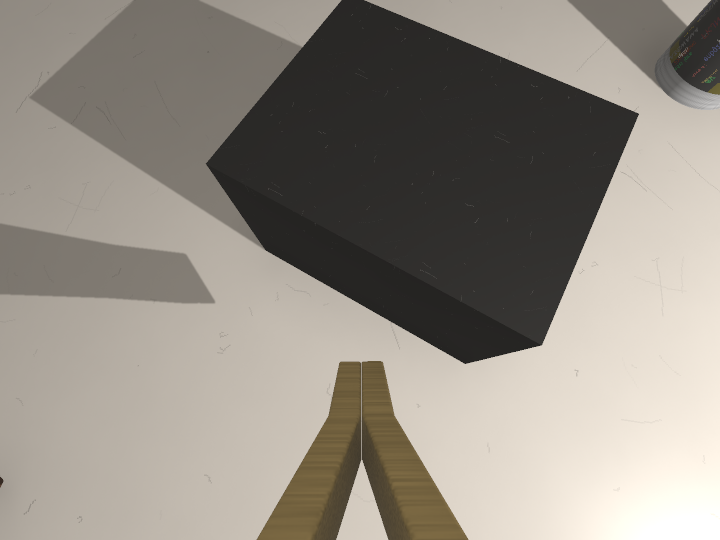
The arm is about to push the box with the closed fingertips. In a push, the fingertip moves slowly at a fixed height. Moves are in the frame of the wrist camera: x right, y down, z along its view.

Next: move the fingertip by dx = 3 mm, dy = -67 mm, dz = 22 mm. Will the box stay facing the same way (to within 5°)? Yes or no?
No

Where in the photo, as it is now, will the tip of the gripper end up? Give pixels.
(368, 226)
